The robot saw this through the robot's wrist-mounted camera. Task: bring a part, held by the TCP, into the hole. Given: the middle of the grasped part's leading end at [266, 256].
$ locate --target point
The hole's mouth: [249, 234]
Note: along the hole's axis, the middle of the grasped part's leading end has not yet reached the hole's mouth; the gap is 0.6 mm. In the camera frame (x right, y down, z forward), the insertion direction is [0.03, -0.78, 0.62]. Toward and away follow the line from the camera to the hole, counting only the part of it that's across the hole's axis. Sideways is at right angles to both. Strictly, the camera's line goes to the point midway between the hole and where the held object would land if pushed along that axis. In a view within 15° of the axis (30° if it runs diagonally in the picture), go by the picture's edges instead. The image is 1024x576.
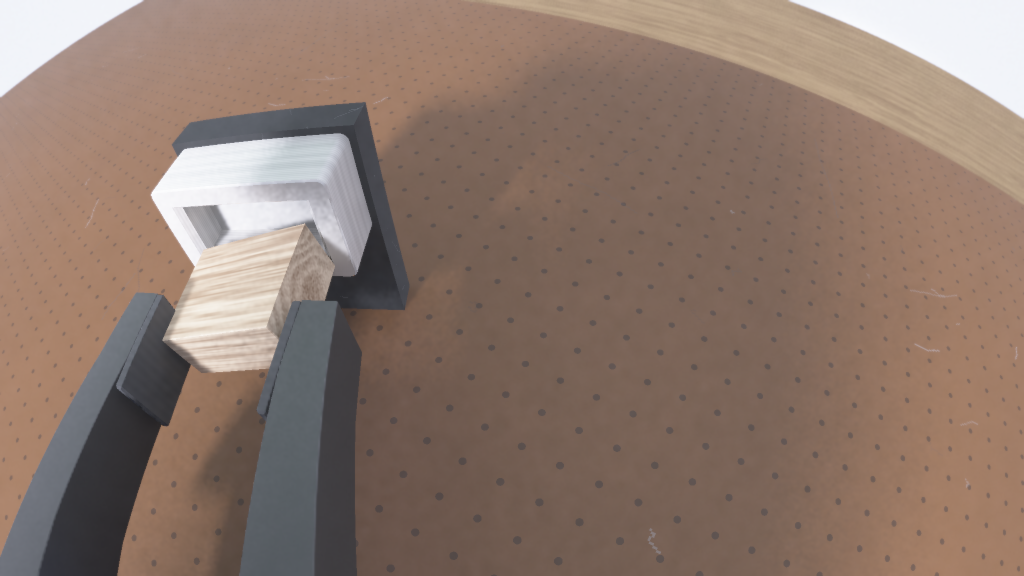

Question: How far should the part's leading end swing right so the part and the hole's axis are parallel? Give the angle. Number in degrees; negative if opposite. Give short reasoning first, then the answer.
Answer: Leading end at [266, 256]
20 mm back along its center line: [239, 324]
If it were straight, that would be at [238, 324]
The difference has a component of 1.5 px right
At about 4.34 px/mm, that's 1.5 / 4.34 = 0.3 mm
Its tail end leans asin(0.3 / 20) = 1° that way, so its leading end points left
Answer: +1
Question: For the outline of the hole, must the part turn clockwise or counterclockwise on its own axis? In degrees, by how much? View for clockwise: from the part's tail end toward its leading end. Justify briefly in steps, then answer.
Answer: Across its leading end, its midline runs from [250, 236] to [281, 275]
Matched to the hole, that would run from [255, 236] to [276, 275]
So it's rolled about 13° counterclockwise
Answer: Clockwise, 13 deg
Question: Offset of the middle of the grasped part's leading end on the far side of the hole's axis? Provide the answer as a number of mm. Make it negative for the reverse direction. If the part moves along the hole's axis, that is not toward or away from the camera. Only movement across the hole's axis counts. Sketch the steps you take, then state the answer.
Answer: Leading end at [266, 256], hole at [249, 234]
Gap along the axis ≈ 0.6 mm
Pushed straight in, it lands at [266, 255]
Its miss has a component of 10.4 px away from the camera
Scale that way ≈ 2.43 px/mm
Offset = 10.4 / 2.43 = 4.3 mm
Answer: +4.3
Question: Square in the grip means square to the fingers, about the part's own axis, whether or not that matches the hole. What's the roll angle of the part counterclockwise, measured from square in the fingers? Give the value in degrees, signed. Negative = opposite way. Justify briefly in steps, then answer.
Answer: Across its leading end, its midline runs from [250, 236] to [281, 275]
Square in the fingers, that would run from [255, 236] to [276, 275]
So it's rolled about 13° counterclockwise
Answer: +13
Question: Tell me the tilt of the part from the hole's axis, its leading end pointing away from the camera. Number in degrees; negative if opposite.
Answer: +1
